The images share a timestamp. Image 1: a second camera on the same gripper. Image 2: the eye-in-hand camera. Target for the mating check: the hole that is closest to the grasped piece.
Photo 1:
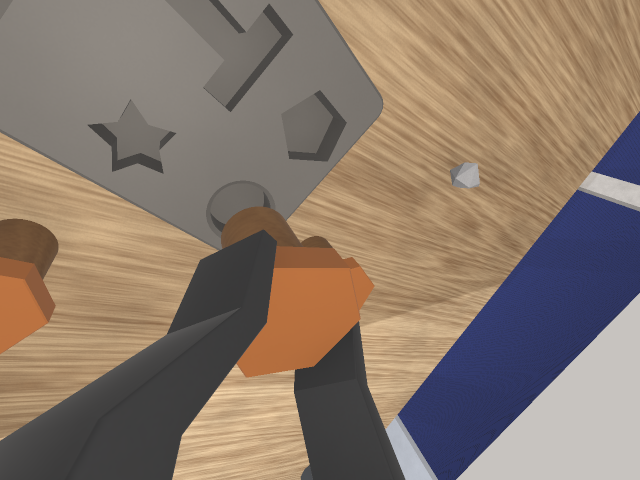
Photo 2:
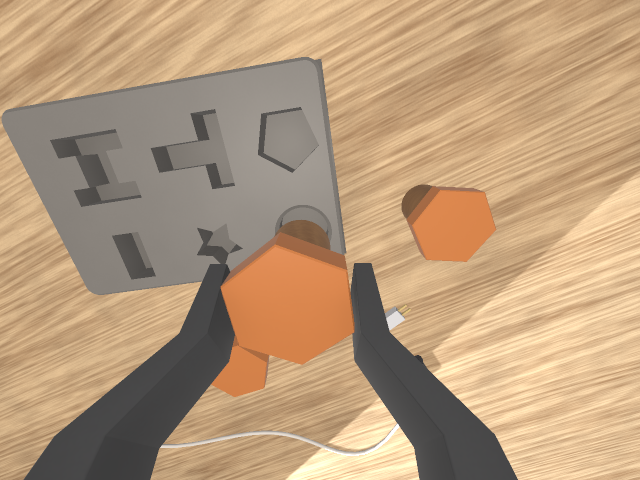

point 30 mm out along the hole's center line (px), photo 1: (256, 246)
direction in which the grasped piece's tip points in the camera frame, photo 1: [-0.39, -0.49, 0.78]
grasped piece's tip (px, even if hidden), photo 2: (301, 245)
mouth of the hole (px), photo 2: (303, 232)
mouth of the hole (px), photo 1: (242, 213)
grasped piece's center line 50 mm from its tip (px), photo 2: (290, 306)
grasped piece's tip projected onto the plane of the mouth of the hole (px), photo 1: (244, 212)
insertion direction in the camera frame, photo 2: [0.00, -0.35, 0.94]
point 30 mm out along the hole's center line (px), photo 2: (299, 254)
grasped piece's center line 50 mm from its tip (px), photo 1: (294, 320)
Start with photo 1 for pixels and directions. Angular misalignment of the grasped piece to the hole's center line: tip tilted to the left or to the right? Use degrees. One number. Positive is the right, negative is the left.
0
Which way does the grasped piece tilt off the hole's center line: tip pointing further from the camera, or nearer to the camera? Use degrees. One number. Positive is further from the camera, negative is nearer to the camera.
0
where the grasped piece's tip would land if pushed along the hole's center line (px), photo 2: (304, 231)
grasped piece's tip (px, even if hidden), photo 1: (255, 235)
